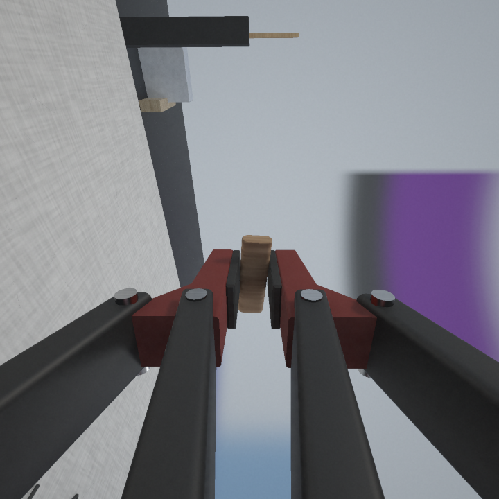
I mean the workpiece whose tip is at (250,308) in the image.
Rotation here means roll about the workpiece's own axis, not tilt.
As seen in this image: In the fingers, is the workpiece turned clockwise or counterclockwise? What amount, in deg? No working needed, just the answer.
counterclockwise, 1.3°
